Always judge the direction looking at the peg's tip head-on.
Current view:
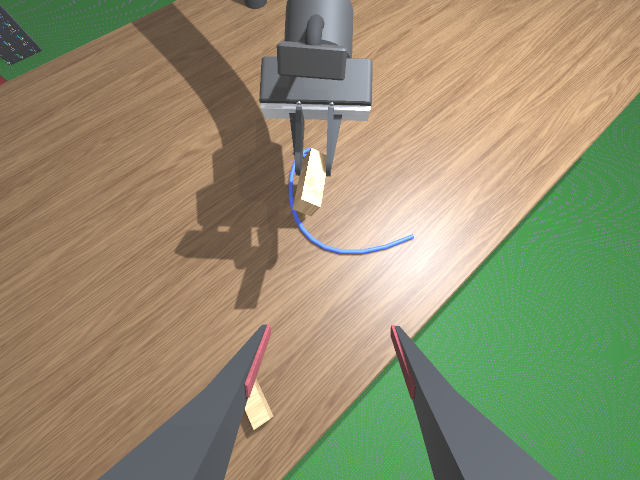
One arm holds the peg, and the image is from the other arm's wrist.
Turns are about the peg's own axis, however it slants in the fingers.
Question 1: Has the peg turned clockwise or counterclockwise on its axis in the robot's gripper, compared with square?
Clockwise
